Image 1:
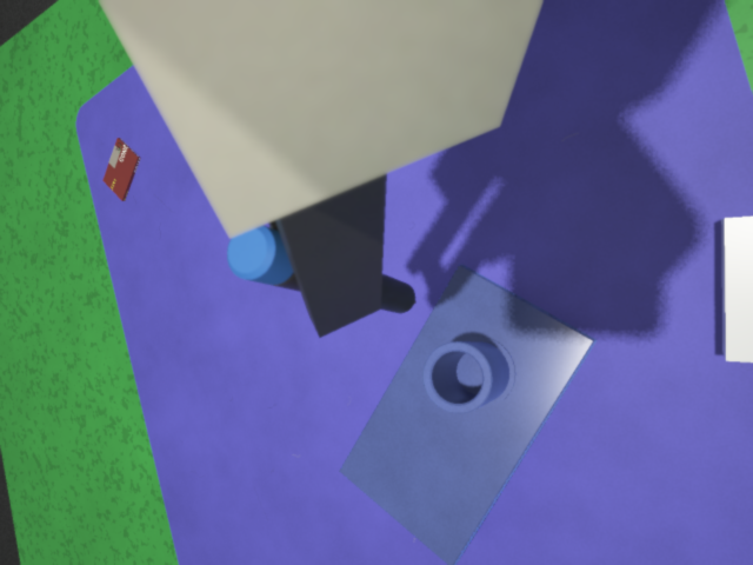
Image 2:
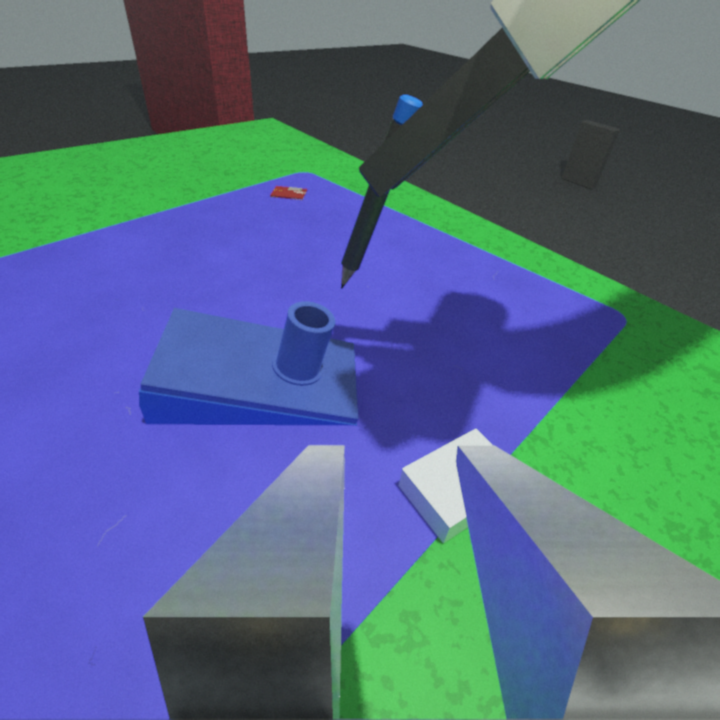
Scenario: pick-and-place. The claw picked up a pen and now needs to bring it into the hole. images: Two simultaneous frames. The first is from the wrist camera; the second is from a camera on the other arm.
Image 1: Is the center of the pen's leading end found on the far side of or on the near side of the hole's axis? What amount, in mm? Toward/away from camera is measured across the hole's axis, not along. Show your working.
Image 1: leading end at (414, 302), hole at (456, 377)
Image 2: leading end at (341, 288), hole at (312, 315)
Let g be the gap along the axis, d the offset away from image 1's camera, and s the offset downward in image 1
s ≈ -25.1 mm
In image 1 it looks 7.1 mm out along the axis: 0.27 g + 0.93 d + 0.26 s = 7.1
In image 2 it looks 18.4 mm out along the axis: 0.8 g + 0.46 d - 0.37 s = 18.4
Solving: g = 3.6 mm, d = 13.6 mm
Final answer: 13.6 mm to the far side
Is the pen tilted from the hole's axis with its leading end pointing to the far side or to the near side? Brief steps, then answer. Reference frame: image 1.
If it were straight, the pen would be seen about 20° from end-on
It's seen about 18° from end-on
Its tail end leans 20 - 18 = 2° to the near side, so its leading end points to the far side
Final answer: Far side
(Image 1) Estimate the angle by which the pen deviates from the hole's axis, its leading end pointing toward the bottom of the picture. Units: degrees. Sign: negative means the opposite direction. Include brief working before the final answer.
Leading end at (414, 302)
50 mm back along its center line: (355, 283)
If it were straight, that would be at (348, 288)
The difference has a component of 4.5 px toward the top of the picture
At about 3.91 px/mm, that's 4.5 / 3.91 = 1.2 mm
Its tail end leans asin(1.2 / 50) = 1° that way, so its leading end points toward the bottom of the picture
Final answer: 1
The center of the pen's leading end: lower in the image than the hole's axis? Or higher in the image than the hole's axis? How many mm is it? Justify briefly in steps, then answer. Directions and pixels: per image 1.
Leading end at (414, 302), hole at (456, 377)
Gap along the axis ≈ 3.4 mm
Pushed straight in, it lands at (418, 302)
Its miss has a component of 74.0 px toward the top of the picture
Scale that way ≈ 2.94 px/mm
Offset = 74.0 / 2.94 = 25.2 mm
Final answer: 25.2 mm higher
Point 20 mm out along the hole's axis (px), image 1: (438, 381)
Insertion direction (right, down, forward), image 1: [0.41, 0.11, 0.91]
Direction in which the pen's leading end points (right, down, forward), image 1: [0.37, 0.13, 0.92]
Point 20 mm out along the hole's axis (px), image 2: (321, 282)
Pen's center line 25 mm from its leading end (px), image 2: (356, 248)
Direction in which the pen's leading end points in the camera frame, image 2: [-0.32, 0.70, 0.64]
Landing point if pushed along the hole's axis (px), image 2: (339, 293)
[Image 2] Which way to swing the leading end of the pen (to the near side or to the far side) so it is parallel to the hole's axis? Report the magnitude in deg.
1° to the near side
